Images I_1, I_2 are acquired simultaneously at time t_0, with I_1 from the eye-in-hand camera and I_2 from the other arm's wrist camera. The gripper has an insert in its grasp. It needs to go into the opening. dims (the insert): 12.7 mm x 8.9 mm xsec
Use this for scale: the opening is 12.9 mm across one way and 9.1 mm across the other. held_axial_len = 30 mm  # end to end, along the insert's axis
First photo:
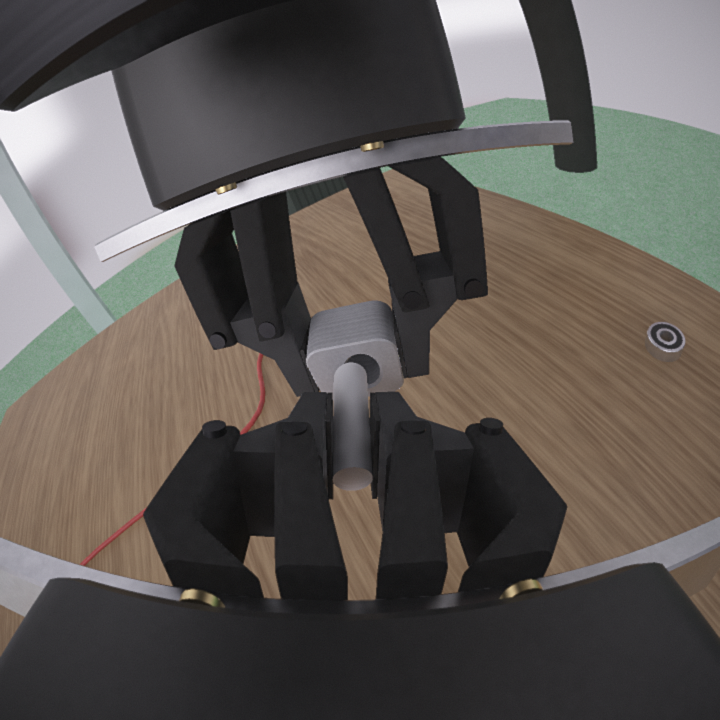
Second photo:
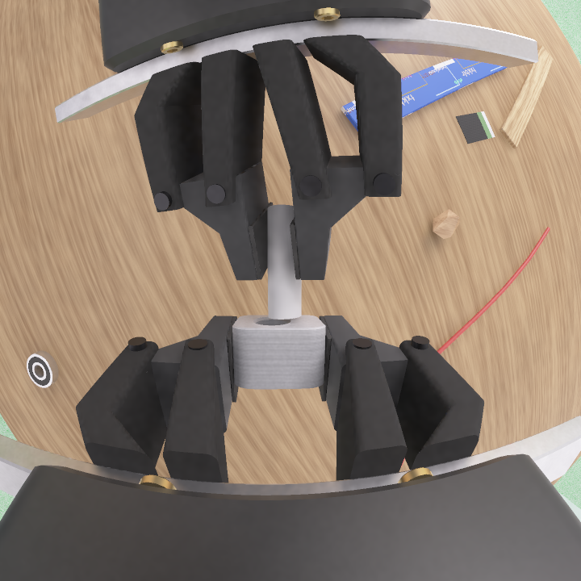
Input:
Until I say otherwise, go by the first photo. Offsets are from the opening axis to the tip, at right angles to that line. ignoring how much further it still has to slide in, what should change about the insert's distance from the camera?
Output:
make it closer
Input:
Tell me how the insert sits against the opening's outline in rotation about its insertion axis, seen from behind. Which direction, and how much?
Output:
Clockwise, 18 degrees
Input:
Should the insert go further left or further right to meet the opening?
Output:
right
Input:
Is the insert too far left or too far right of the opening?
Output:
left
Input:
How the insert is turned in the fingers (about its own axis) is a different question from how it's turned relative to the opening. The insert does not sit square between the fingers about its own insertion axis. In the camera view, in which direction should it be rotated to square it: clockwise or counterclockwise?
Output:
Counterclockwise
